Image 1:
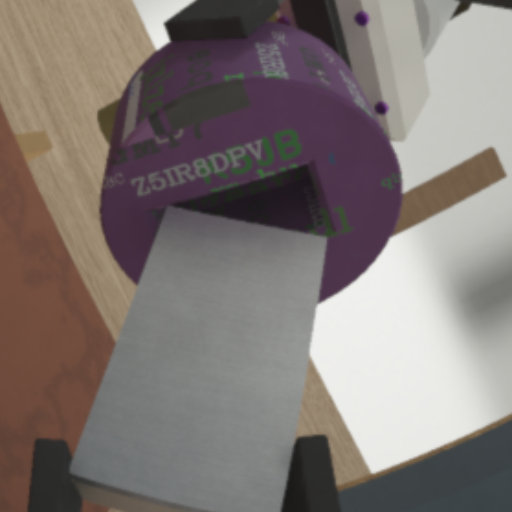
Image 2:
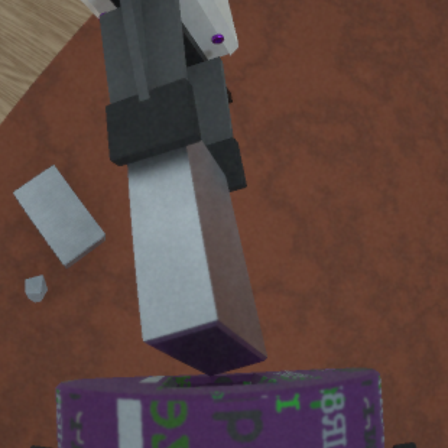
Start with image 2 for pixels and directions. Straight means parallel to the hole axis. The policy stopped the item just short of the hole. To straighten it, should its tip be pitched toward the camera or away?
Its tip should be pitched away from the camera.
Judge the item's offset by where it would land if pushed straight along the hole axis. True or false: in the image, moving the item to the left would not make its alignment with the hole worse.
False
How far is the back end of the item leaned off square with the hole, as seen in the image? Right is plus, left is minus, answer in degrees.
-7°
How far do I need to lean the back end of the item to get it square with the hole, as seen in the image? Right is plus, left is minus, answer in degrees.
7°
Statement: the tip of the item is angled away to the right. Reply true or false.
true
